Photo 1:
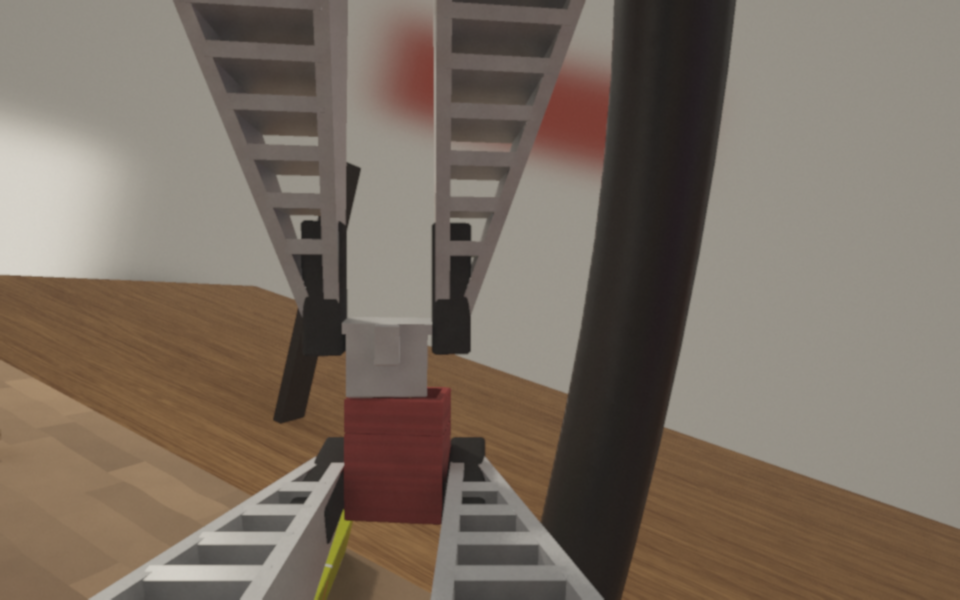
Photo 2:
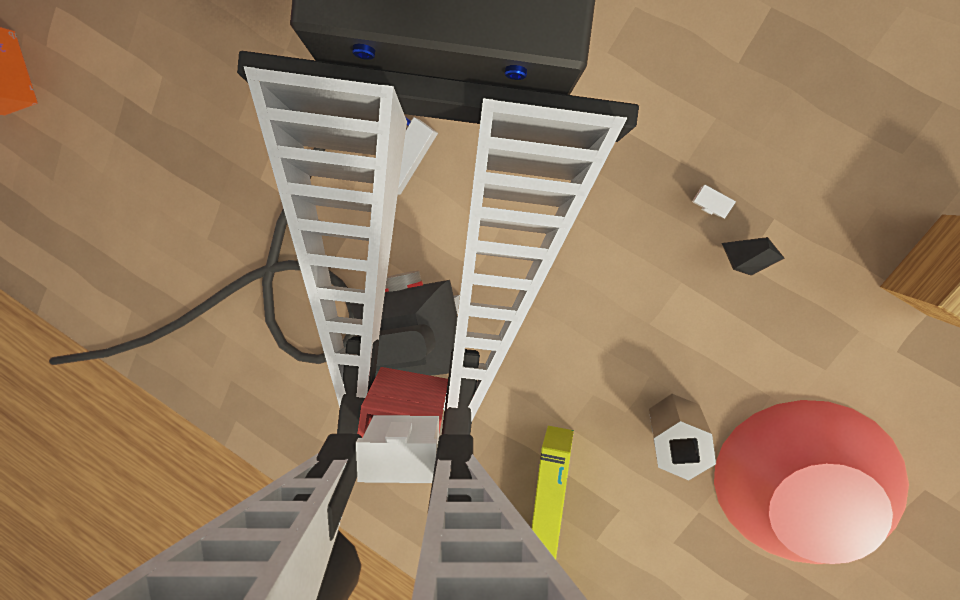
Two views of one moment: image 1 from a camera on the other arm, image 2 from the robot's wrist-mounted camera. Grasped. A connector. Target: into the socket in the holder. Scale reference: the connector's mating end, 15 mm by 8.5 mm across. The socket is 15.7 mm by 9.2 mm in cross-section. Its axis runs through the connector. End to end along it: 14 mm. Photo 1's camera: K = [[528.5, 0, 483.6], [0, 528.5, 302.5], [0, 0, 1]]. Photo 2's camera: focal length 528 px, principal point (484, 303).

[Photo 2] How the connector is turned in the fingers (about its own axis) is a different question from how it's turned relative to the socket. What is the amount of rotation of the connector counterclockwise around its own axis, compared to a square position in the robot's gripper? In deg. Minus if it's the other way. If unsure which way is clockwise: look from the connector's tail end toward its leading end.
0
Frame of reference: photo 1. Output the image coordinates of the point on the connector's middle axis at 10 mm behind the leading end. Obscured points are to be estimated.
(388, 341)
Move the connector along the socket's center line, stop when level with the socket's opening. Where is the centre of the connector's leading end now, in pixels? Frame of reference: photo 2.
(407, 431)
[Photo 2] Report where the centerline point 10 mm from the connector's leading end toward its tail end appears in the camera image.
(399, 453)
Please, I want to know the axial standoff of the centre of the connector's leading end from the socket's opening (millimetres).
0.5 mm
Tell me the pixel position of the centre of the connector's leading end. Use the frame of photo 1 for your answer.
(388, 391)
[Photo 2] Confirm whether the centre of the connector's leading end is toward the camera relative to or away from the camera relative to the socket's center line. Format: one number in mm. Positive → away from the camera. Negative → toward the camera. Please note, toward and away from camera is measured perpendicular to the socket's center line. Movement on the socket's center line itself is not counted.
-2.1
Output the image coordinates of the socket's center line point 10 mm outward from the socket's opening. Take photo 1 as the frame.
(400, 342)
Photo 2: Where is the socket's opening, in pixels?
(397, 436)
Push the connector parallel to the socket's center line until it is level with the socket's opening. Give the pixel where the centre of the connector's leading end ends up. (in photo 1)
(388, 393)
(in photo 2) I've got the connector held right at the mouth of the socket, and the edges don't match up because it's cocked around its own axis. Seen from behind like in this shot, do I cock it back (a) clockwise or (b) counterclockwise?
a
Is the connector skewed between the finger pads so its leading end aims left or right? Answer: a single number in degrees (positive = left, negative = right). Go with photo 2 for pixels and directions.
-1
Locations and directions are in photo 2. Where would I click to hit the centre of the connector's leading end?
(406, 432)
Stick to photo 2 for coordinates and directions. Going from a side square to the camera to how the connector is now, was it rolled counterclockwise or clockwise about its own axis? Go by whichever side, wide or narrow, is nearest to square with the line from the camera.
Counterclockwise
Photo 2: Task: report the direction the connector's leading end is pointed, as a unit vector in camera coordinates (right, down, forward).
[0.01, -0.22, 0.98]
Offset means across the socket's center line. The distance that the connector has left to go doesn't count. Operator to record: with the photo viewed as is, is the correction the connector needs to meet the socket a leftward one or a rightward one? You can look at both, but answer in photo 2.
Leftward
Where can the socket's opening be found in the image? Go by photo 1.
(400, 392)
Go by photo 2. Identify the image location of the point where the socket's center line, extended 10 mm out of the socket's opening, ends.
(390, 460)
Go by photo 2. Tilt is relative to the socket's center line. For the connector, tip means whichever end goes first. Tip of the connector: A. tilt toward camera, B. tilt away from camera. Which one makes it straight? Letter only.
A
